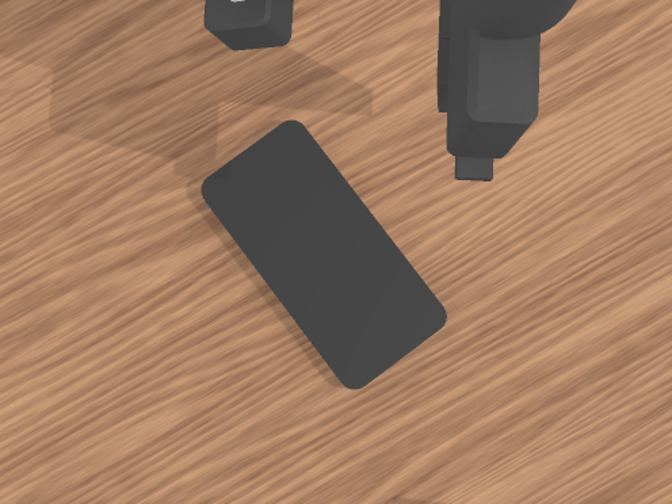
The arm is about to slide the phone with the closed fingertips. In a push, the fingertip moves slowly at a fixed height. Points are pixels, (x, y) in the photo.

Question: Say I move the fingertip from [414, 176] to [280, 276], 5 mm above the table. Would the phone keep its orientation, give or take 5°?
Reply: No
